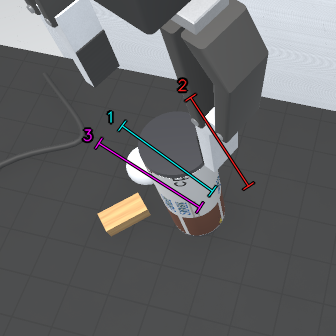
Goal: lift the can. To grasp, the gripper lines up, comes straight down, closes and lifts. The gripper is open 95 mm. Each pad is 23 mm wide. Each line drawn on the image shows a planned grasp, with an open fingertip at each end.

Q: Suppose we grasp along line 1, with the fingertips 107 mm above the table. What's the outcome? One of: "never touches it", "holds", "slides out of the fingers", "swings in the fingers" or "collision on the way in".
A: holds
